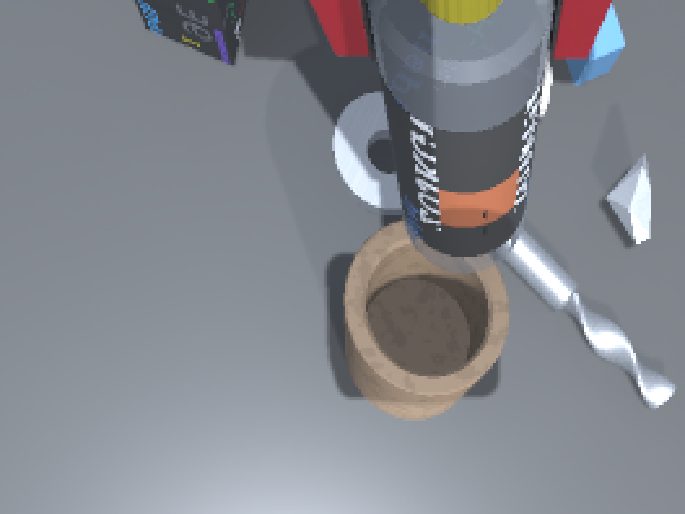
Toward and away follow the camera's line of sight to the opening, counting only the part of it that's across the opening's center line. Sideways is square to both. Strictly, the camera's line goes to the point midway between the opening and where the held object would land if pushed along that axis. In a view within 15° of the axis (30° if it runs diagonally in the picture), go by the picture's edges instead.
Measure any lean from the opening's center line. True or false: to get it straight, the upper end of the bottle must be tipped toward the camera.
True
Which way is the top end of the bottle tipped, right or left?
It's tipped left.
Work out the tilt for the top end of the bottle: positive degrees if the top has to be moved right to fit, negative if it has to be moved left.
+13°
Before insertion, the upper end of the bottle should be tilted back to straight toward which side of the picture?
Right
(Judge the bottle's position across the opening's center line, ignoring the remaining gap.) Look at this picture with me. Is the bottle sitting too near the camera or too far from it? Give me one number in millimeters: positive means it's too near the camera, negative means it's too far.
-23.9 mm
